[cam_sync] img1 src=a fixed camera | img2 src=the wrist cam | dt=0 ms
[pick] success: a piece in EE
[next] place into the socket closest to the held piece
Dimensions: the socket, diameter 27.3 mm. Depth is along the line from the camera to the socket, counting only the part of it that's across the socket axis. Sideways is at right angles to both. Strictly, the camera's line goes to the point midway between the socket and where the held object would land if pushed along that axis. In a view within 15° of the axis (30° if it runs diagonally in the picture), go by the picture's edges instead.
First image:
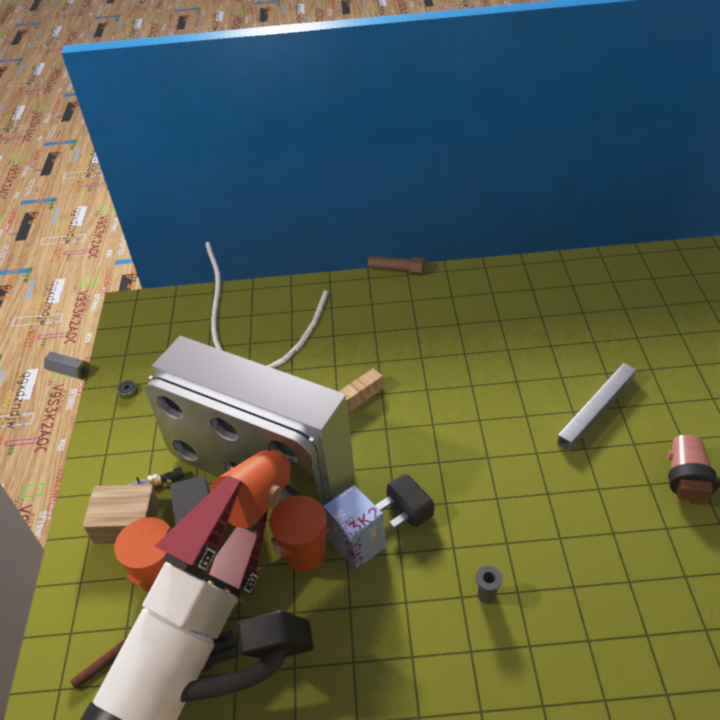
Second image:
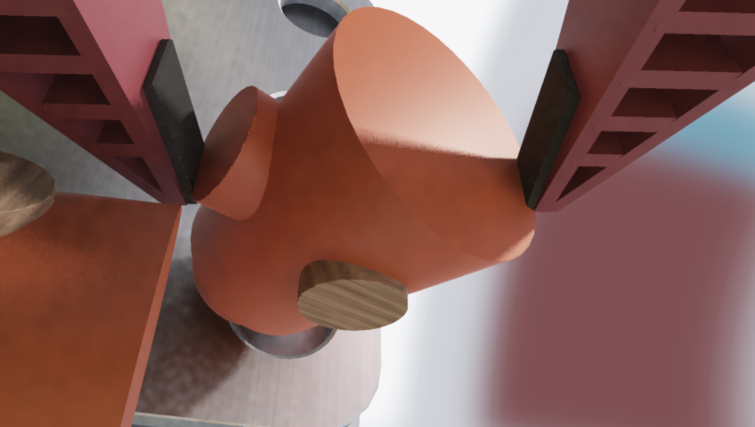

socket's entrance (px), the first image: [282, 452]
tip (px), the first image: [278, 463]
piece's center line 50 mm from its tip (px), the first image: [244, 493]
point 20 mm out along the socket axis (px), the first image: [269, 469]
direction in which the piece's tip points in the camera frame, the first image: [0.46, -0.38, 0.80]
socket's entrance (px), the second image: [284, 300]
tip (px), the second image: [242, 273]
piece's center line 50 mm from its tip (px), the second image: [389, 168]
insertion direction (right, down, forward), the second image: [-0.37, 0.55, 0.75]
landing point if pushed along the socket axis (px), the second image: [239, 282]
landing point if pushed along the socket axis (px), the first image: [281, 459]
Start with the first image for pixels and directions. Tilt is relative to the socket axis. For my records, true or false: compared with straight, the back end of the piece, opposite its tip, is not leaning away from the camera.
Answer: True
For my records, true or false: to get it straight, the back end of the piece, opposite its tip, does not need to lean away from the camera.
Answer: False
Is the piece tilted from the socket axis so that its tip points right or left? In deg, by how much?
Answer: right, 9°
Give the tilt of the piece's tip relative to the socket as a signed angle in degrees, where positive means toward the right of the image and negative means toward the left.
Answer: +9°
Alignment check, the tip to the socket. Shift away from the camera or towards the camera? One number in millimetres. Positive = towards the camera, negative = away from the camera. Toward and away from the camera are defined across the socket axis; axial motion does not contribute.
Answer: 11
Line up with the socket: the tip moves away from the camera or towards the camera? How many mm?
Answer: towards, 11 mm
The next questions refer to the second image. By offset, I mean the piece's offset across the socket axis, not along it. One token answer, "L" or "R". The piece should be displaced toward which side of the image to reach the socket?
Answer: R
